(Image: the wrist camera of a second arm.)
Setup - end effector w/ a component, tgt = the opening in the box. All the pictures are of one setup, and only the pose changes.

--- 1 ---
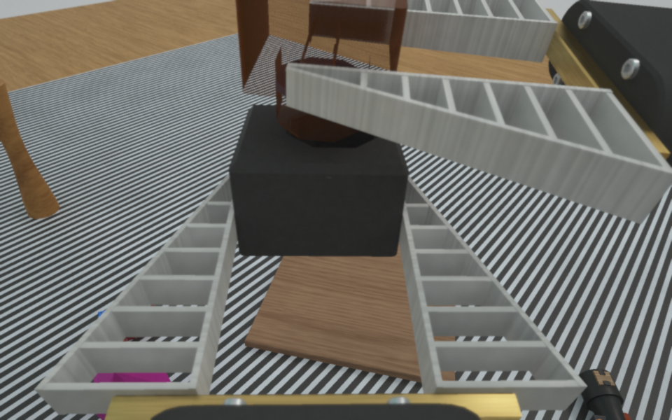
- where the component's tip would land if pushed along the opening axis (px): (320, 126)
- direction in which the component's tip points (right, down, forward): [-0.07, 0.73, 0.68]

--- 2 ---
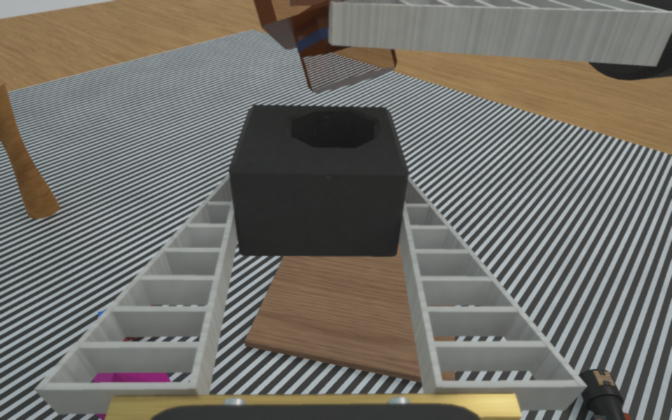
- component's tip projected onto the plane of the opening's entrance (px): (351, 128)
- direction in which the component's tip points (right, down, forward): [0.27, 0.95, 0.18]
